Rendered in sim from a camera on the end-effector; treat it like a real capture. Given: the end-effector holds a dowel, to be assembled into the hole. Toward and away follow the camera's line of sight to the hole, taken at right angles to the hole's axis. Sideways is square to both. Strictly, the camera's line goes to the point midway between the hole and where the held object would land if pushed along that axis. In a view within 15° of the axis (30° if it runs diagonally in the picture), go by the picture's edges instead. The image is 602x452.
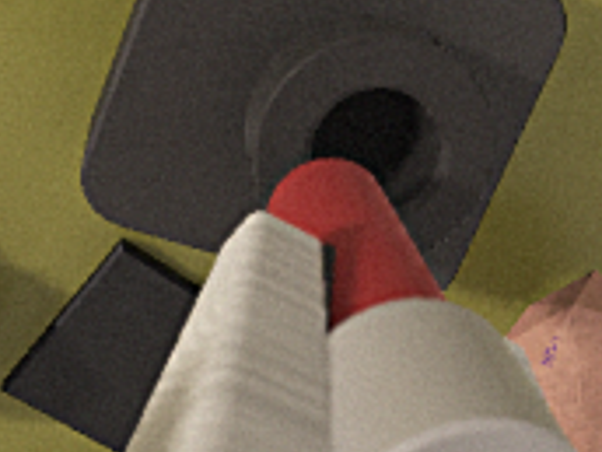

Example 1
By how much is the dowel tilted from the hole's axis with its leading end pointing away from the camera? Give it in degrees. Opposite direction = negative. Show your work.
Leading end at [325, 210]
30 mm back along its center line: [380, 342]
If it were straight, that would be at [382, 345]
The difference has a component of 3.5 px towards the camera
At about 10.16 px/mm, that's 3.5 / 10.16 = 0.3 mm
Its rear end leans asin(0.3 / 30) = 1° that way, so its leading end points away from the camera
Answer: 1
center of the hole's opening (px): [378, 155]
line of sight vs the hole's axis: 23°
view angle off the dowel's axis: 24°
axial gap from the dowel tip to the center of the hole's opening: 6.6 mm
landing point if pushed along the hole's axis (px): [316, 189]
